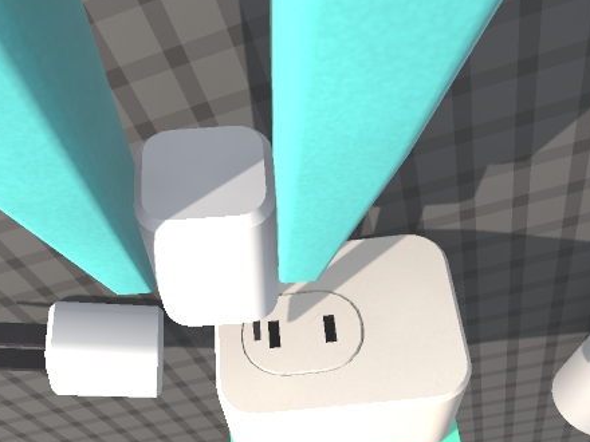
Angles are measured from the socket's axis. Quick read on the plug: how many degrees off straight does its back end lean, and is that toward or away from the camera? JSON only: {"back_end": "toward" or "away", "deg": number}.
{"back_end": "toward", "deg": 3}

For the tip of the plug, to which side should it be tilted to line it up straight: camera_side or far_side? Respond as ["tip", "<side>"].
["tip", "camera_side"]

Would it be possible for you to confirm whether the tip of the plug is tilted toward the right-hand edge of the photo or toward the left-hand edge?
It is tilted toward the left-hand edge.

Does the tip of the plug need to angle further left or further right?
Further right

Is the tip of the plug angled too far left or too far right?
Too far left

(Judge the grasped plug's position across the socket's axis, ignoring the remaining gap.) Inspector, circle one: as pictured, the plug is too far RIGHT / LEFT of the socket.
Left
